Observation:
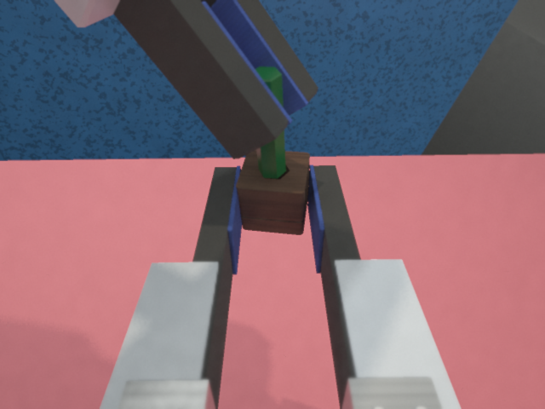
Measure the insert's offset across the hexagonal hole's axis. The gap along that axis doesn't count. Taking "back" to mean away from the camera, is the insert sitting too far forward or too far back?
too far forward
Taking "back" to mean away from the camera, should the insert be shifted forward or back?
back
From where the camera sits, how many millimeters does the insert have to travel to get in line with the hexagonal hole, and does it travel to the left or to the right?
0.8 mm, to the right
